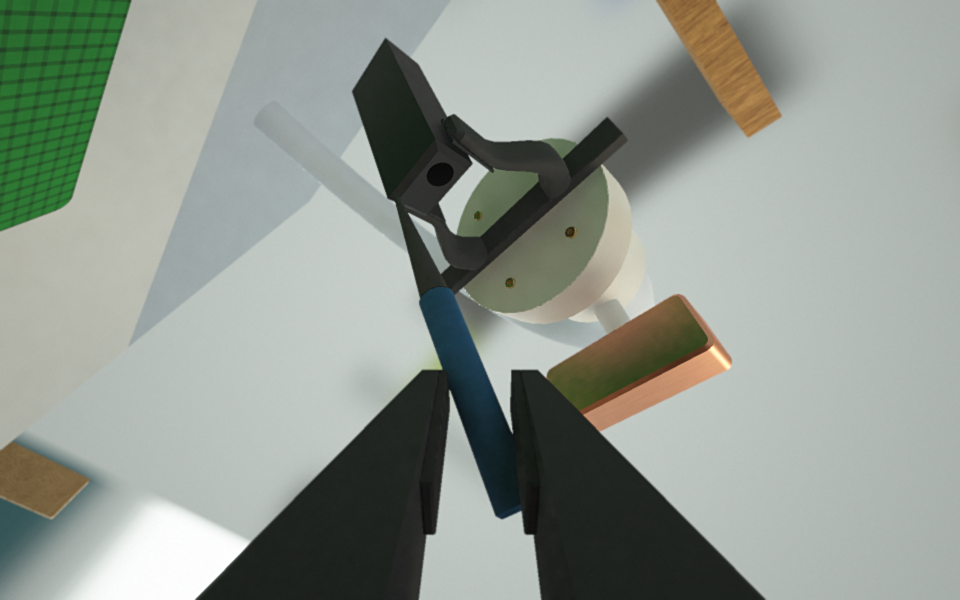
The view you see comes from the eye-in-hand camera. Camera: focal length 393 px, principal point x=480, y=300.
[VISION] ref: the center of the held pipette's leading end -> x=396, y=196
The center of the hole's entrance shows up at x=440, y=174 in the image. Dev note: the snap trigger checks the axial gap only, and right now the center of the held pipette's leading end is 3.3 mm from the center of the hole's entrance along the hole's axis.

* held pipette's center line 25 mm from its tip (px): x=419, y=255
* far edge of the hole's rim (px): x=443, y=185
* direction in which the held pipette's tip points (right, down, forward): [-0.36, -0.80, 0.48]
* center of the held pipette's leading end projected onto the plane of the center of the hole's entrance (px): x=393, y=189

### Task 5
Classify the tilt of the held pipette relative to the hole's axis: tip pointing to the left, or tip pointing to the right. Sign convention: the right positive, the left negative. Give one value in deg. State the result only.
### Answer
-1.1

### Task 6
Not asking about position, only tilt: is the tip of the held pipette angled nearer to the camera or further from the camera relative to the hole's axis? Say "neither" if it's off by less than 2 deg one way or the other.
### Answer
nearer

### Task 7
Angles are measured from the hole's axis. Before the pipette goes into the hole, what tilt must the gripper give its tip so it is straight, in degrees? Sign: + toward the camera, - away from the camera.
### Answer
-2.4°
